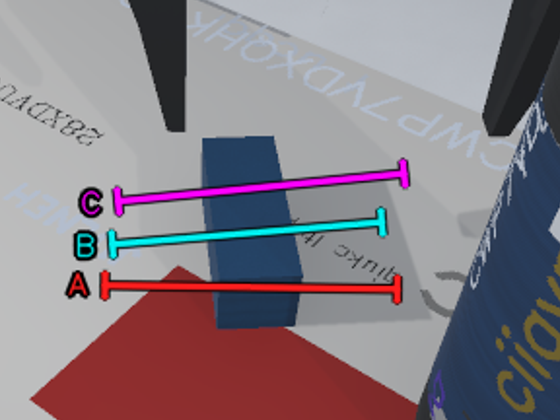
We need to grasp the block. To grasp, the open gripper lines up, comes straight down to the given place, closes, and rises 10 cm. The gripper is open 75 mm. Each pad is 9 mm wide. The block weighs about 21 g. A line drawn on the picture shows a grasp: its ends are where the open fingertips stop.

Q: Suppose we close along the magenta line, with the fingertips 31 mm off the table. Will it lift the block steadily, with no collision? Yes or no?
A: No
